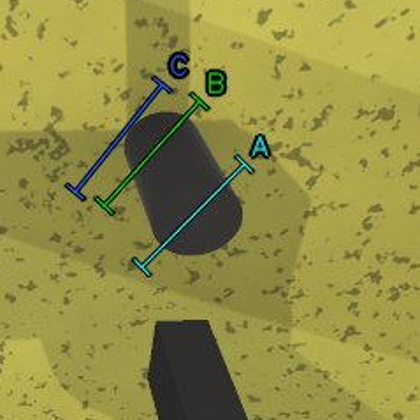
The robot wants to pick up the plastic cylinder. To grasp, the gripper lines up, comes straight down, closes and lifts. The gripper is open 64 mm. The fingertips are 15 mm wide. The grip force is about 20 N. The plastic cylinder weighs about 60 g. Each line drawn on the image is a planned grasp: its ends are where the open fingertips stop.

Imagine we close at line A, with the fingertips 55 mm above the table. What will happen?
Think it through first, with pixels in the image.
Open fingertips: (141, 267) and (244, 164)
Way in: clear.
The fingers overlap it by 6 mm from their tips.
Width at the pads: 36 mm
Once gripped, the pads press on it head-on.
Weight: about 60 g
Center of mass: (177, 179), 2 mm horizontally from the middle of where it's gripped
The pads can hold that.
Answer: It's held firmly, and lifts cleanly.
